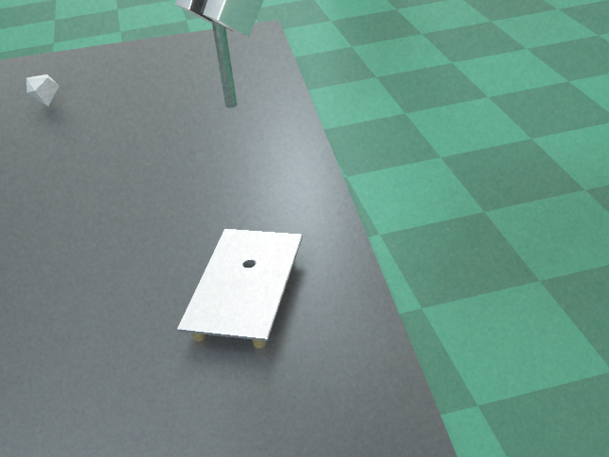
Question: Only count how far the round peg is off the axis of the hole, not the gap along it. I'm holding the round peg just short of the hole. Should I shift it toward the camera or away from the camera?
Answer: I should shift it toward the camera.
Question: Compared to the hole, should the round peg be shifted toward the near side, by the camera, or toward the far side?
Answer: Toward the near side, 1 mm.
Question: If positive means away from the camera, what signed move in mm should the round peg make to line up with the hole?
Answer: -1 mm
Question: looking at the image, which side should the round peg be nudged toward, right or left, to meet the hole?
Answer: left
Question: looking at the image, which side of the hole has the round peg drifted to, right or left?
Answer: right
